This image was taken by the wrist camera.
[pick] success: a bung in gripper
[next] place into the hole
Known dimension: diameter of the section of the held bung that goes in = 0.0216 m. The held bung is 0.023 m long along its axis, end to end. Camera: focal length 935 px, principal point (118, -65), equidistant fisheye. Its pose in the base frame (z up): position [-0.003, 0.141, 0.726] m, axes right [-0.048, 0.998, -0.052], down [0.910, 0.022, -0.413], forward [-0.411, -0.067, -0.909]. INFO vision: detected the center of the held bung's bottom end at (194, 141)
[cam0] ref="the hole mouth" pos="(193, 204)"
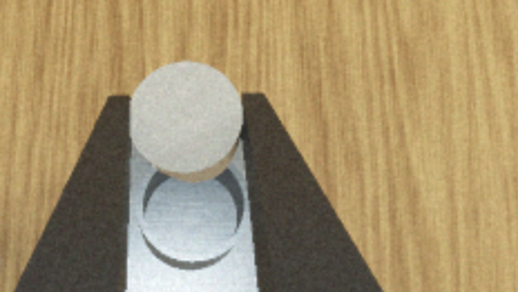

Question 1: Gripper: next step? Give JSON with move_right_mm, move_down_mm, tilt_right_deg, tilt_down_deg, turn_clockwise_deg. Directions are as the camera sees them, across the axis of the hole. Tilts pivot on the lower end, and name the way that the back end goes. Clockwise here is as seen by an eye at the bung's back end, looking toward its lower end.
{"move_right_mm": -0.5, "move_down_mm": 14.0, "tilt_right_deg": 6, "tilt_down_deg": 1, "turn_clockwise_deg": 0}

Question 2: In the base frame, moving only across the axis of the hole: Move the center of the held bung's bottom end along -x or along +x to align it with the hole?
+x

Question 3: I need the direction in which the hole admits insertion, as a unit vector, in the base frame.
[0.00, 0.00, -1.00]

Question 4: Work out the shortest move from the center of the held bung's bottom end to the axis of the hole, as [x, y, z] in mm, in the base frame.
[14.0, 0.2, 0.0]

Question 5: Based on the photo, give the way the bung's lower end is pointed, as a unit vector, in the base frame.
[0.01, 0.11, -0.99]

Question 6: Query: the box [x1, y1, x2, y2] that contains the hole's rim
[143, 155, 244, 254]

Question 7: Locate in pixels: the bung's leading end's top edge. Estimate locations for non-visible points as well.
(193, 100)

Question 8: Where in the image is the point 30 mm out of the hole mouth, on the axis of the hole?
(197, 183)

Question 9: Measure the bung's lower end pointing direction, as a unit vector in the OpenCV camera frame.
[0.16, 0.42, 0.89]

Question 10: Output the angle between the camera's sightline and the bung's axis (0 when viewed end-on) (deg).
13°

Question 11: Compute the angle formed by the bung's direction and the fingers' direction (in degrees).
48°

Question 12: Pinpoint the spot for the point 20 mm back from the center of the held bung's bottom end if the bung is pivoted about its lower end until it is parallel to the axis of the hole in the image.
(197, 121)

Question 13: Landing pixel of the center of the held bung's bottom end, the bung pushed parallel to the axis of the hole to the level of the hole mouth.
(194, 143)
